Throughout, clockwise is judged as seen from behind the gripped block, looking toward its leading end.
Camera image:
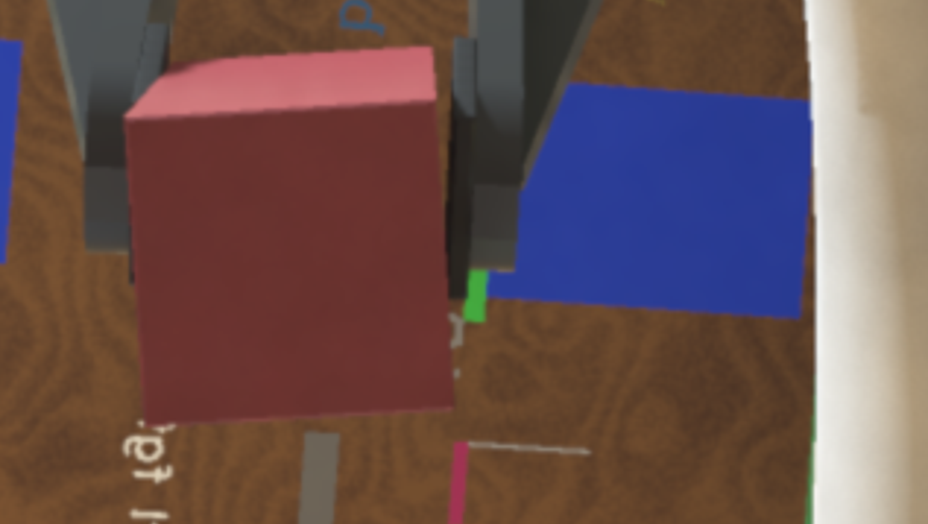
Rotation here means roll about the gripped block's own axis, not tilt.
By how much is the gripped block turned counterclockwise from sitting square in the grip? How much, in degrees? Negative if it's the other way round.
-6
